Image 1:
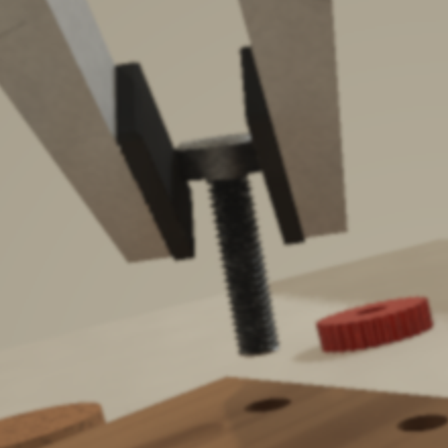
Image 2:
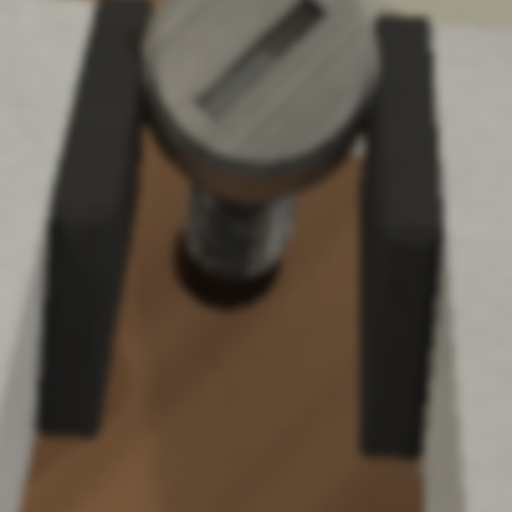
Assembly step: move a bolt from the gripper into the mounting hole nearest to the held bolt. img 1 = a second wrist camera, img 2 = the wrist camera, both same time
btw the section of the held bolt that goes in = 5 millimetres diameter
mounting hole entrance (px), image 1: (267, 405)
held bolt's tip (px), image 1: (259, 351)
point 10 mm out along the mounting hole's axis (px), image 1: (250, 319)
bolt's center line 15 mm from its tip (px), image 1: (234, 215)
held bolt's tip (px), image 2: (237, 228)
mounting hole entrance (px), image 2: (227, 255)
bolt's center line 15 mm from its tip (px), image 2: (252, 122)
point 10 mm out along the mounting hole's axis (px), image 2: (233, 188)
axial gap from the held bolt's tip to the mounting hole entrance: 7 mm
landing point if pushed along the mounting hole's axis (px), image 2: (233, 270)
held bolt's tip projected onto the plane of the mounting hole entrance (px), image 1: (269, 406)
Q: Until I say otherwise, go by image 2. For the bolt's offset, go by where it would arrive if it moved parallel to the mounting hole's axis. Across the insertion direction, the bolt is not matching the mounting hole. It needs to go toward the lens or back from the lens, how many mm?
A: Back from the lens, 1 mm.
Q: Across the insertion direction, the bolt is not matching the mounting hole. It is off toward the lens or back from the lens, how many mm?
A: Toward the lens, 1 mm.
